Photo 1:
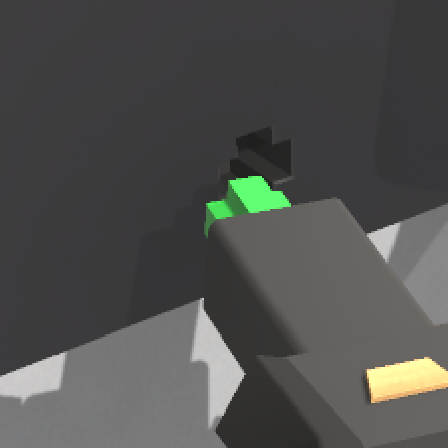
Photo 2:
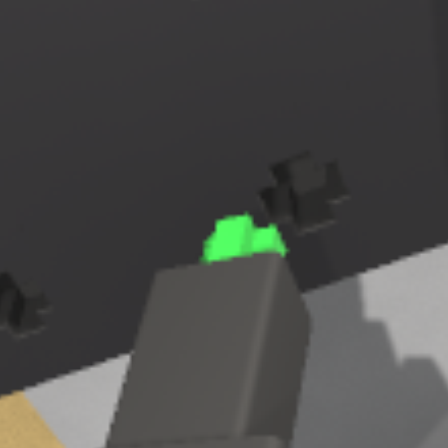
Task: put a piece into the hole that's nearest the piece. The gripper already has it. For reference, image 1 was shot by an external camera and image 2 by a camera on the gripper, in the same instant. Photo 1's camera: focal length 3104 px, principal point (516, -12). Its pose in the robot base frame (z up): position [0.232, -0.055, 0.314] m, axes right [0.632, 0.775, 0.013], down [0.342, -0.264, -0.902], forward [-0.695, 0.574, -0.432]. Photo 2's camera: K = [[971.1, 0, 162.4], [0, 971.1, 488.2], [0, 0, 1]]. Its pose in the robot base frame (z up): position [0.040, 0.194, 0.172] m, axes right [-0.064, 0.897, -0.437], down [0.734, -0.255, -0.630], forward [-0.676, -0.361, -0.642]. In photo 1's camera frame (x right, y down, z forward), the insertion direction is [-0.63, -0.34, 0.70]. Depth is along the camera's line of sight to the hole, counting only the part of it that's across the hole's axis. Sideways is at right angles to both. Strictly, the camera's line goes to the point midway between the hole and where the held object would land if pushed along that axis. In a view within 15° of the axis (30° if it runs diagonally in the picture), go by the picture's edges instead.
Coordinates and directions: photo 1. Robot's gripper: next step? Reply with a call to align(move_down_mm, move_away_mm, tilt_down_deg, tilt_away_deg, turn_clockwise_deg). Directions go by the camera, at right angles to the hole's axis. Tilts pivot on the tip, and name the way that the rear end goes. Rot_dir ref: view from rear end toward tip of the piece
align(-5.9, 7.1, -13, 4, -2)
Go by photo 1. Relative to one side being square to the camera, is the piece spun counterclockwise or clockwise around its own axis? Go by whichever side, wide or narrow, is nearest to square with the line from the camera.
clockwise
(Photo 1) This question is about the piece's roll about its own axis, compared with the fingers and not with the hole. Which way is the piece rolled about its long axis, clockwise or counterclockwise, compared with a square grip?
counterclockwise
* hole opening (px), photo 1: (256, 171)
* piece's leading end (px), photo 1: (241, 210)
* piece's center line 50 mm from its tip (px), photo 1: (385, 418)
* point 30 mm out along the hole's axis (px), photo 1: (379, 253)
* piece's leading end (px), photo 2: (246, 243)
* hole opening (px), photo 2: (302, 194)
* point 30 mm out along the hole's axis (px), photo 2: (310, 310)
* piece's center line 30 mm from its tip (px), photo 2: (211, 397)
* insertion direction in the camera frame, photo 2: [0.06, -0.73, 0.68]
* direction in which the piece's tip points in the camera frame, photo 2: [0.21, -0.84, 0.51]
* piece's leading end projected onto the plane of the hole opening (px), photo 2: (247, 211)
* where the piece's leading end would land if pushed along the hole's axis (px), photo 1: (204, 184)
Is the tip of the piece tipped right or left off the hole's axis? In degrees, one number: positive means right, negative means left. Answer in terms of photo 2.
10
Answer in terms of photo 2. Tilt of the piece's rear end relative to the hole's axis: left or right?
left
